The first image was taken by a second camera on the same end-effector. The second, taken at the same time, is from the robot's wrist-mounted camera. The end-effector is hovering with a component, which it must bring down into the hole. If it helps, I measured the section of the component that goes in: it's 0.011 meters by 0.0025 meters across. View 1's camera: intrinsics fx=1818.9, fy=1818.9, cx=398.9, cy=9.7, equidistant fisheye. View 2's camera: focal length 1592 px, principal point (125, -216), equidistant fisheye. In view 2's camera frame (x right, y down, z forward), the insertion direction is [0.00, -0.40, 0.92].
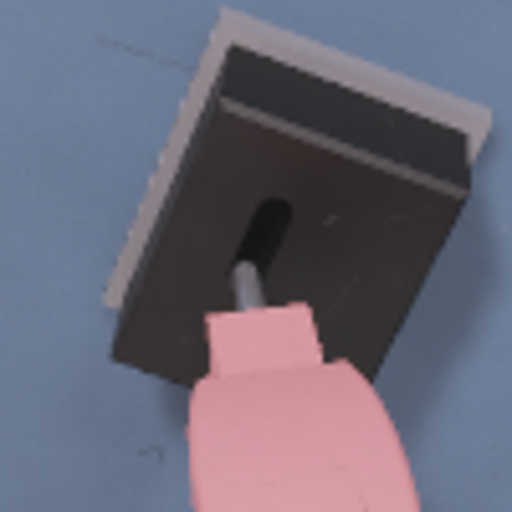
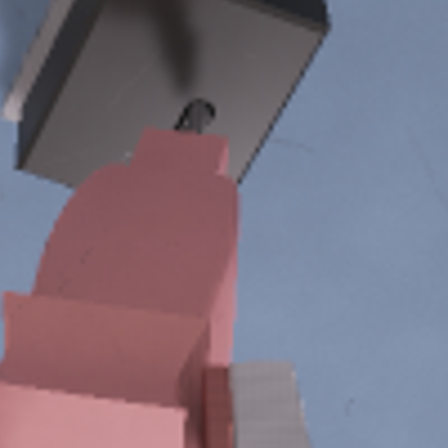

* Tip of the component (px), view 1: (246, 300)
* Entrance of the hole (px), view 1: (260, 244)
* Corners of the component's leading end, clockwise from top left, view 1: (233, 264), (255, 261), (258, 335), (236, 338)
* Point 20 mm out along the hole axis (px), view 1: (247, 346)
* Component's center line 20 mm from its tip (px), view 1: (274, 422)
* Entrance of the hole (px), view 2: (186, 136)
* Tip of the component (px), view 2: (198, 138)
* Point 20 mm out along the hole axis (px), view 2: (191, 232)
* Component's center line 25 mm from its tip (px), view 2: (162, 245)
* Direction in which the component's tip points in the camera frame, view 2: [0.21, -0.30, 0.93]
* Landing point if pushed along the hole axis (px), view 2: (196, 113)
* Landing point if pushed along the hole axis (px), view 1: (249, 273)

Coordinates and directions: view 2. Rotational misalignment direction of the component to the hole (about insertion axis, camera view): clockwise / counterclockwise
counterclockwise

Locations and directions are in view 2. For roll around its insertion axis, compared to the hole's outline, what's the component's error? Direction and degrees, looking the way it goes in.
Counterclockwise 23°

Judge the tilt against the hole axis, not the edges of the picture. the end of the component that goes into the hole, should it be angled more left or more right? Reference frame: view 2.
left

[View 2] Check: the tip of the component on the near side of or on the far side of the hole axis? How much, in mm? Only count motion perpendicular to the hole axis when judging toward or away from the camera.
Near side, 3.6 mm

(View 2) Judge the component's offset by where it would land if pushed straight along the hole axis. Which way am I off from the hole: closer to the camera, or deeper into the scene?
Closer to the camera.

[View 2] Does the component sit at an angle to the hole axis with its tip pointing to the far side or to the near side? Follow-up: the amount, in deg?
Far side, 7°
